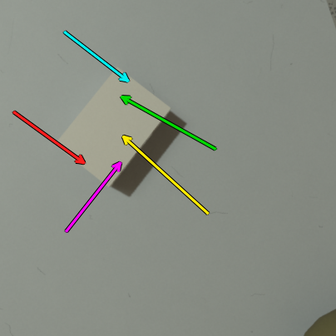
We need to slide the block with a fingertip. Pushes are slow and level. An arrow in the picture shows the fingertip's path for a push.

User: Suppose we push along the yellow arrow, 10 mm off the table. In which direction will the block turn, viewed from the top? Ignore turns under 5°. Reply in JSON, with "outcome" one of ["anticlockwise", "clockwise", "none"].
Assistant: {"outcome": "none"}
